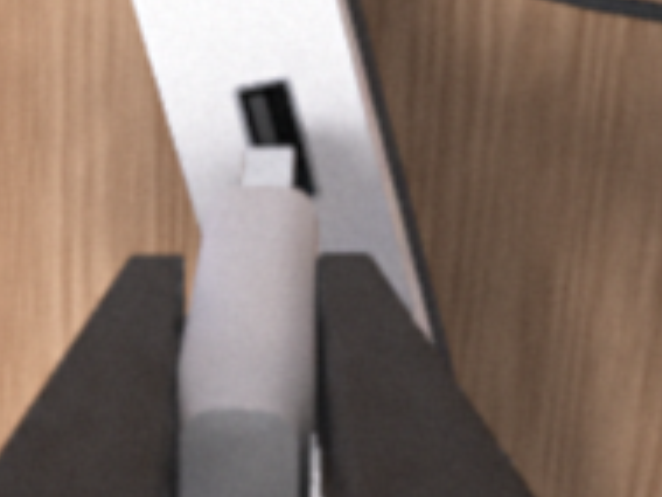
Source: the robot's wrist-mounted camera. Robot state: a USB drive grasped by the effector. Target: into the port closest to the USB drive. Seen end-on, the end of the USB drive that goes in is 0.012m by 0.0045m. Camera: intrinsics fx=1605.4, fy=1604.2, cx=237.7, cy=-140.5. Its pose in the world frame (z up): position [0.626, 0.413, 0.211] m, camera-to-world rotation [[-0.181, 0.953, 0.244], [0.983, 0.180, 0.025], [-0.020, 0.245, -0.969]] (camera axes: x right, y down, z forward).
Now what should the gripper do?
Tilt the USB drive's rear end 3 deg right, pivoting on its tip. Twist it 14 deg counterclockwise, as seen from its rear end. Shift the USB drive 0.7 mm right and 1.7 mm towards the camera. Then guide it straight in.
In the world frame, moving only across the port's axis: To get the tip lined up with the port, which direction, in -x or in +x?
-x
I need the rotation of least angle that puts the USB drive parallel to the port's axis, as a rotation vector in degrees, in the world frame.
[-3, -1, 0]
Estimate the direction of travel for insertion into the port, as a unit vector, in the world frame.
[0.00, 0.00, -1.00]
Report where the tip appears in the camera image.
[269, 208]
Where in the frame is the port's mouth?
[277, 143]
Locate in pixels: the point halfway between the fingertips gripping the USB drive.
[250, 338]
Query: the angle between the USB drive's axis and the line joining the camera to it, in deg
27
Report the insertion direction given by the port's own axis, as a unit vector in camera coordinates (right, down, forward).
[0.02, -0.24, 0.97]
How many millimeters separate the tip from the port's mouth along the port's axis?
10.3 mm
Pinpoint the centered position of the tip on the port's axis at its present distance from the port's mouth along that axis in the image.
[277, 190]
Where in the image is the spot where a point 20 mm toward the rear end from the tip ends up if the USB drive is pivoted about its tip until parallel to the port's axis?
[269, 324]
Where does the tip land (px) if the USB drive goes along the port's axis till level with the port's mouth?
[269, 160]
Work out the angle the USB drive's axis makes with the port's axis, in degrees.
3
